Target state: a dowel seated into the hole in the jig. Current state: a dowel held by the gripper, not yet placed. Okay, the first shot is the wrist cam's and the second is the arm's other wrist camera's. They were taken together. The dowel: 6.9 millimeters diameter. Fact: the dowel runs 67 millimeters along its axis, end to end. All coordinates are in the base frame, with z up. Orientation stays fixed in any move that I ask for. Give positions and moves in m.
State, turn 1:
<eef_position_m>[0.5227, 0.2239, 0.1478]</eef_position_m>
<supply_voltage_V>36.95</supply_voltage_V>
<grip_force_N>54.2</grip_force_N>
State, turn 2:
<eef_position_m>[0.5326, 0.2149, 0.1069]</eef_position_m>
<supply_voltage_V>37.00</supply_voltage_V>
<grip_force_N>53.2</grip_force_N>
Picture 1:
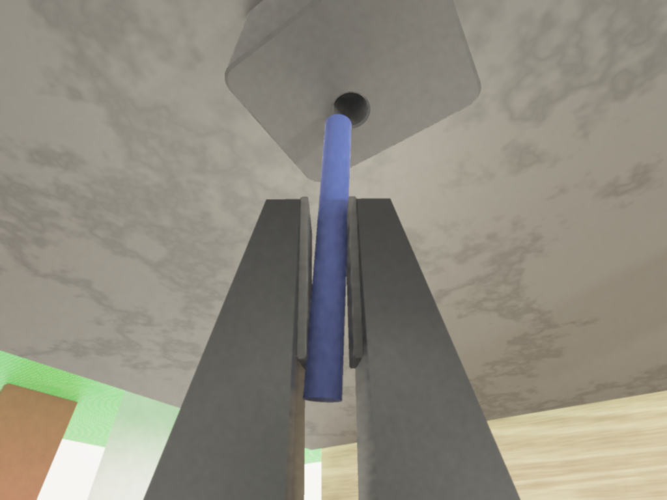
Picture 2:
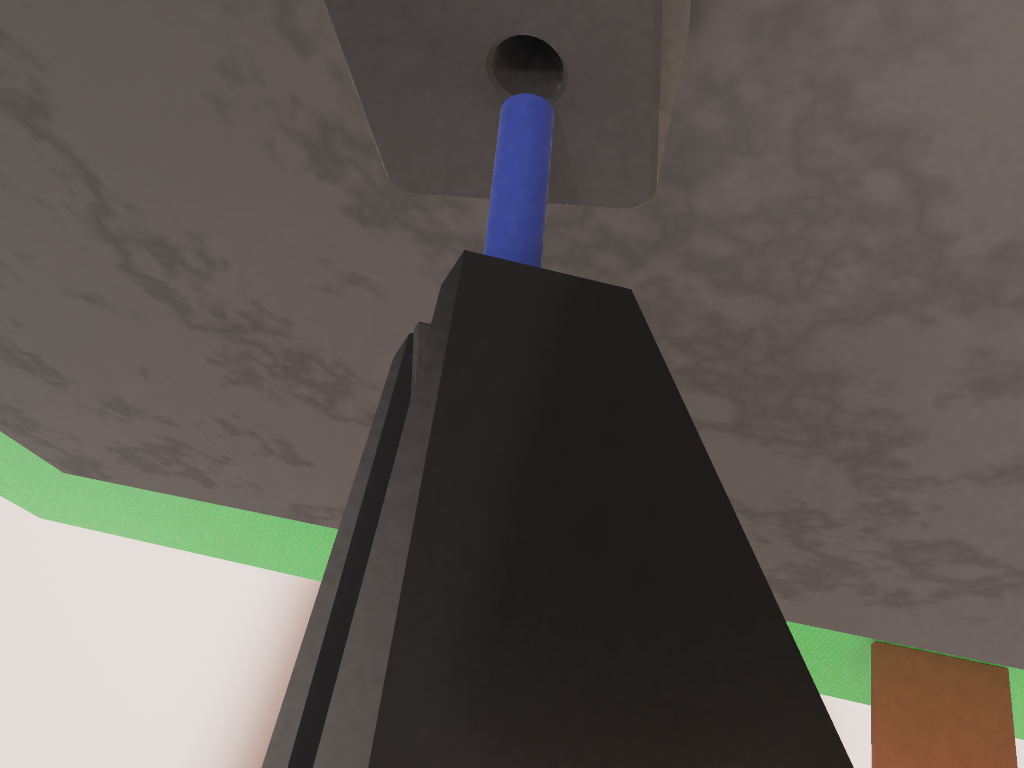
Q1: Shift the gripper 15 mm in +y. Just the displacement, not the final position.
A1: [0.0000, 0.0150, 0.0000]

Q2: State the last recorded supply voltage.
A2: 37.00 V

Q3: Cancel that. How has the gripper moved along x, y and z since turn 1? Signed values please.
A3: [0.0099, -0.0090, -0.0409]

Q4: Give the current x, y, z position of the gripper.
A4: [0.5326, 0.2149, 0.1069]
